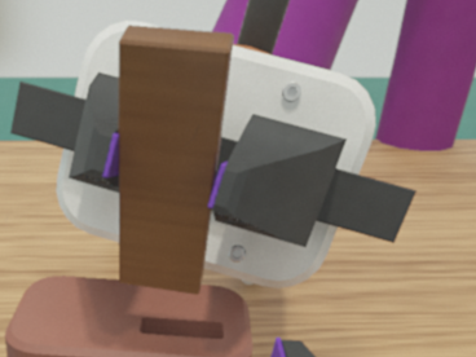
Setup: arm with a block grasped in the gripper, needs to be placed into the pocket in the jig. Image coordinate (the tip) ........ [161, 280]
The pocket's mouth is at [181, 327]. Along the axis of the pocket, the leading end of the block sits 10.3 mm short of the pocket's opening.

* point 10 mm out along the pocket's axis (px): [185, 282]
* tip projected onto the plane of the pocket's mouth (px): [158, 326]
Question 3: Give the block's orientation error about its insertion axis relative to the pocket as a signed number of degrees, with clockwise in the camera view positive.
7°
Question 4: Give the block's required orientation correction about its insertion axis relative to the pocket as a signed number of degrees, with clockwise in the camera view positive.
-7°
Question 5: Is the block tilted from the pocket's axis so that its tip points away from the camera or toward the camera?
away
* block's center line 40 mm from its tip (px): [174, 70]
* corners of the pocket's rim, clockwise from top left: [141, 316], [223, 322], [223, 339], [139, 333]
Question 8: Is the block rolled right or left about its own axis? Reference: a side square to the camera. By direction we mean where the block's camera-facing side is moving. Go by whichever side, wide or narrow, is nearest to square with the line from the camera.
left
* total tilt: 16°
